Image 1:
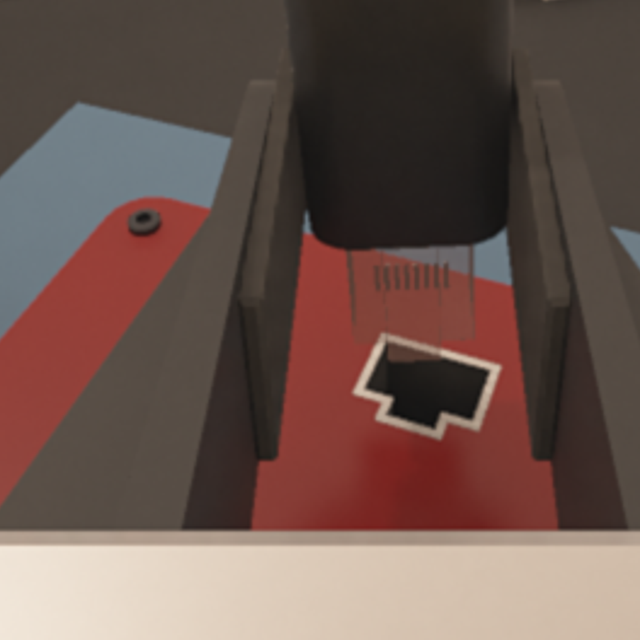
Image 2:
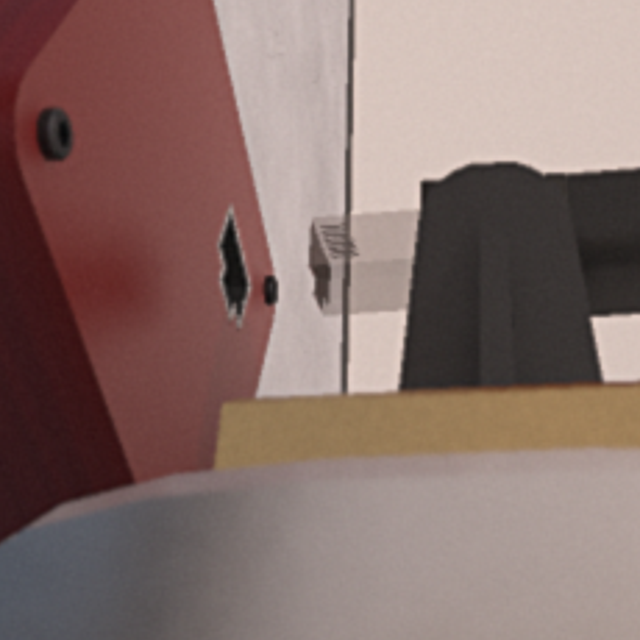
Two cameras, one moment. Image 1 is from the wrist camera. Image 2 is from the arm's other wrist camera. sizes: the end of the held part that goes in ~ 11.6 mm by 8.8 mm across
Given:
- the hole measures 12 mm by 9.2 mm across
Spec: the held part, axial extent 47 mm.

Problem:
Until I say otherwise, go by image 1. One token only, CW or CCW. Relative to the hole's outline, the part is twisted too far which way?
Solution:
CCW
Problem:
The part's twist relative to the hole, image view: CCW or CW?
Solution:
CCW
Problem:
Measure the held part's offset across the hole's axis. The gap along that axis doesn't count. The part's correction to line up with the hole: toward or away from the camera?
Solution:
Away
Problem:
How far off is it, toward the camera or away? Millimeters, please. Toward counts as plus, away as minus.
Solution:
+1.6 mm
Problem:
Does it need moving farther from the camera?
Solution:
Yes.
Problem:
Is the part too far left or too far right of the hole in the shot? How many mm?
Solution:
Left, 1.6 mm
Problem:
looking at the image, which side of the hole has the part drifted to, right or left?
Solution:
left
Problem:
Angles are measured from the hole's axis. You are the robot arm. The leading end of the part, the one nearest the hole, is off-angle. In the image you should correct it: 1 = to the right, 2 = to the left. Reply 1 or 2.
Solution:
2
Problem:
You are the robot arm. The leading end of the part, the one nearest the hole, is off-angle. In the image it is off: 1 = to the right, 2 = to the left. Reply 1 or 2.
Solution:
1
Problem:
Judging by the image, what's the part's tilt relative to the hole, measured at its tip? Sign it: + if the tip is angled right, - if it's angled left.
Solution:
2°
